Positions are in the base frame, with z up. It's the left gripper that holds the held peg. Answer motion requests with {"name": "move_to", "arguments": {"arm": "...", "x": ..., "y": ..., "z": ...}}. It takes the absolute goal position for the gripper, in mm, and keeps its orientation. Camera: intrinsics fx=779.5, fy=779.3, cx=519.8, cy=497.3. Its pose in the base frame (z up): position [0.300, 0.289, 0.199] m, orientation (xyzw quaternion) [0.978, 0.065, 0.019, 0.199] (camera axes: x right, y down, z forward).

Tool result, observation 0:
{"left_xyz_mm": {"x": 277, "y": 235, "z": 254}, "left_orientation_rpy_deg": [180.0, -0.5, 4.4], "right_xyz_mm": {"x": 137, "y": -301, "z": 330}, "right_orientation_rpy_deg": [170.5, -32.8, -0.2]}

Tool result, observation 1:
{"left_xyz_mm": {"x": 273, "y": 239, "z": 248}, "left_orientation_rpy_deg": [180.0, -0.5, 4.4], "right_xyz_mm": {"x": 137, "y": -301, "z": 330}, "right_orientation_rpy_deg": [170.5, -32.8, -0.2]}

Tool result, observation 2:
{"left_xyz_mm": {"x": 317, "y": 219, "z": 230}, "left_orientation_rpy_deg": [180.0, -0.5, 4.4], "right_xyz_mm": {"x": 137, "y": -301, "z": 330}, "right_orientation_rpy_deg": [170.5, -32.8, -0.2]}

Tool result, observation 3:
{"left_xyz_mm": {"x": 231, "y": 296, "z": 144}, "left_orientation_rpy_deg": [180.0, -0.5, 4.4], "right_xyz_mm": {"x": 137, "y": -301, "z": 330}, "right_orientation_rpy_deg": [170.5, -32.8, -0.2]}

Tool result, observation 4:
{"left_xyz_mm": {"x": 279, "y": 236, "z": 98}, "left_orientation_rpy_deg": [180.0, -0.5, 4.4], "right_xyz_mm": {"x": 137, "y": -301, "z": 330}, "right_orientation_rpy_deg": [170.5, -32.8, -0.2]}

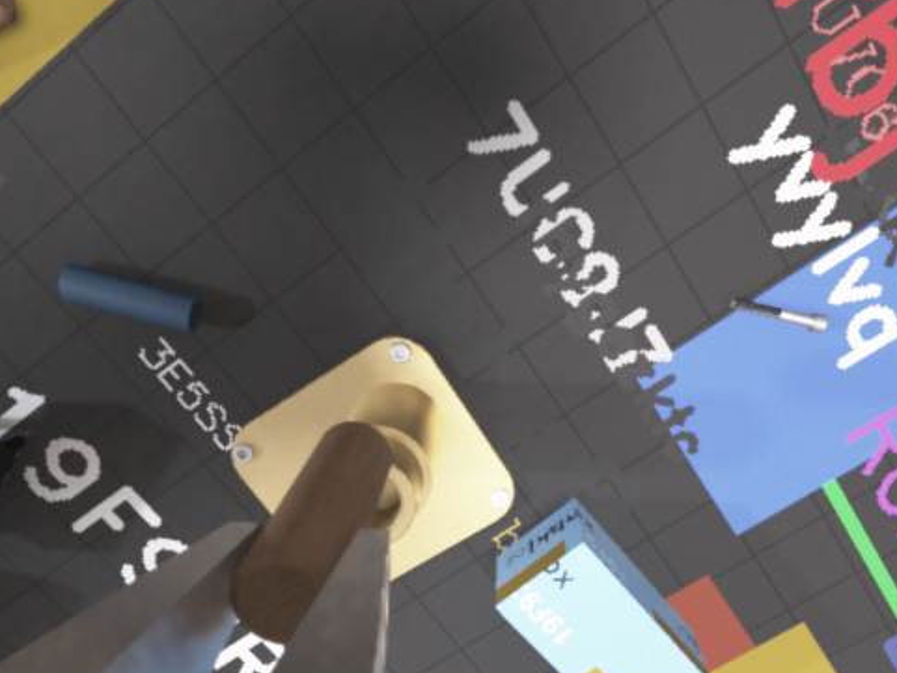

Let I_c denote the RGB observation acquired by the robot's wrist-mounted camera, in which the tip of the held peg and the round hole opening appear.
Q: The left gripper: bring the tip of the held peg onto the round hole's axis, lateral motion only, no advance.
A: {"name": "move_to", "arguments": {"arm": "left", "x": 280, "y": 222, "z": 98}}

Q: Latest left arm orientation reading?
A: [180.0, -0.5, 4.4]

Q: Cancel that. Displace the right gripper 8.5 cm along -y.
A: {"name": "move_to", "arguments": {"arm": "right", "x": 137, "y": -386, "z": 330}}

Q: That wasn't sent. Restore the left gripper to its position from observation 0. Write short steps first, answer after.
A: Now at {"x": 279, "y": 236, "z": 98}
Move by {"x": -2, "y": -1, "z": 156}
x: 279 - 2 = 277
y: 236 - 1 = 235
z: 98 + 156 = 254
Final answer: {"name": "move_to", "arguments": {"arm": "left", "x": 277, "y": 235, "z": 254}}
